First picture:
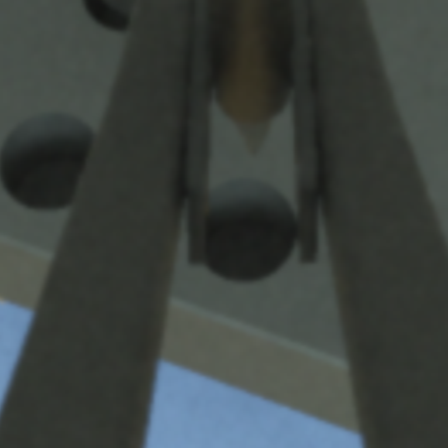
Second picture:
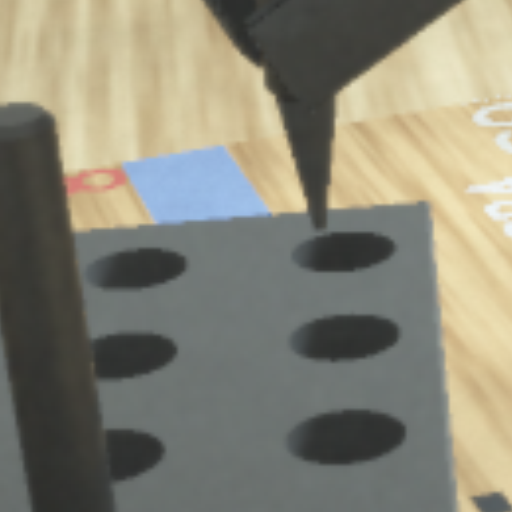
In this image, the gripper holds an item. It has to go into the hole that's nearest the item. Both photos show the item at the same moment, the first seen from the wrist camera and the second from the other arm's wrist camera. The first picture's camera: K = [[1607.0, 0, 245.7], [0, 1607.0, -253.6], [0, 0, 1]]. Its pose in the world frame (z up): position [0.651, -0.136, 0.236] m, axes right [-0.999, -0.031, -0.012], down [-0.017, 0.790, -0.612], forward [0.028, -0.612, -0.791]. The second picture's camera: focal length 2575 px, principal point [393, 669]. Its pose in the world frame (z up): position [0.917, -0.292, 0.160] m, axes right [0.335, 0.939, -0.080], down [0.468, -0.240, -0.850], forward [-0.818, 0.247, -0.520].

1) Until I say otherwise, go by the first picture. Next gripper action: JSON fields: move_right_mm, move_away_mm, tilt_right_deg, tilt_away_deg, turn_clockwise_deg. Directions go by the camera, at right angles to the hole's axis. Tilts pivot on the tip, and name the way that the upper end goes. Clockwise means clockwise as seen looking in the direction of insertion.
{"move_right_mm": -1.5, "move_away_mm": 0.0, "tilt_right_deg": 0, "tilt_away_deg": 0, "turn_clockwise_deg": 0}

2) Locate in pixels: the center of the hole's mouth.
[244, 229]

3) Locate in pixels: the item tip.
[253, 149]

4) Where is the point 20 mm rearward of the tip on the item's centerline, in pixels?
[251, 75]

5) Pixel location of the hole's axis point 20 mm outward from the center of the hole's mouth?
[241, 168]

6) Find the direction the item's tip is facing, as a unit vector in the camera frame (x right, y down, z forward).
[0.02, 0.61, 0.79]

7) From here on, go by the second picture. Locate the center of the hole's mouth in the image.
[345, 436]

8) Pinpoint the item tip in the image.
[319, 228]

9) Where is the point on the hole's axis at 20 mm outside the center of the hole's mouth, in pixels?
[329, 277]

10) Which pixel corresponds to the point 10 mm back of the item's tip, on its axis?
[311, 143]

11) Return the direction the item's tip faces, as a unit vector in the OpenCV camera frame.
[0.08, 0.85, 0.52]

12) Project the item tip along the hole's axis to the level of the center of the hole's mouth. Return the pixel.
[340, 431]

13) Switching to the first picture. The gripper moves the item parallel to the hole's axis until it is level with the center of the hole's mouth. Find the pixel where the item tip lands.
[255, 228]
